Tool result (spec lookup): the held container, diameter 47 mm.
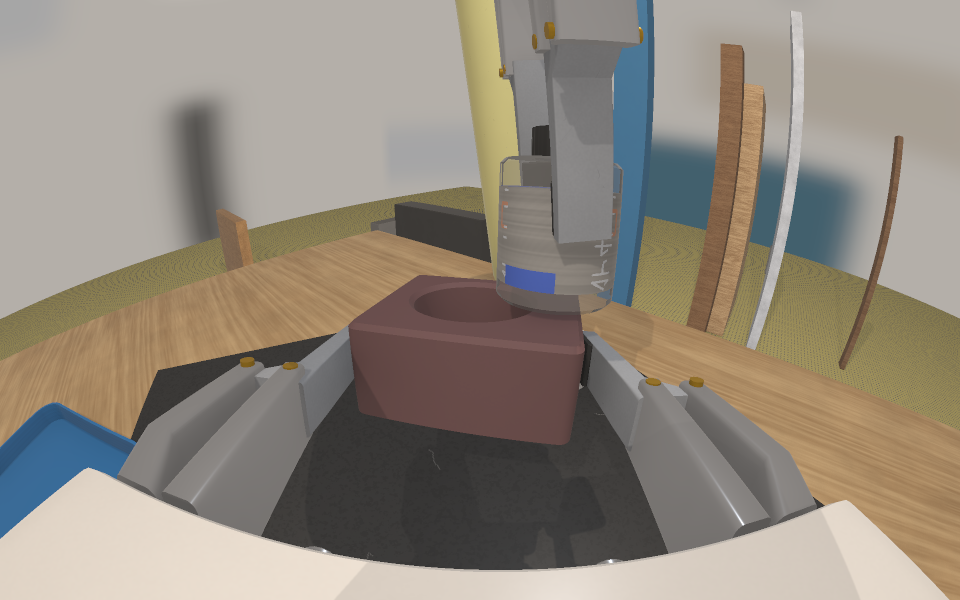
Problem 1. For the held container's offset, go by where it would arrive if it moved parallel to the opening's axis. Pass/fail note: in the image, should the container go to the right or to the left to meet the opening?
To the left
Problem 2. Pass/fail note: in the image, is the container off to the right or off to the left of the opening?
Off to the right
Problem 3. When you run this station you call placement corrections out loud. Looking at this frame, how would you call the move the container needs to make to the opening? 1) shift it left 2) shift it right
1
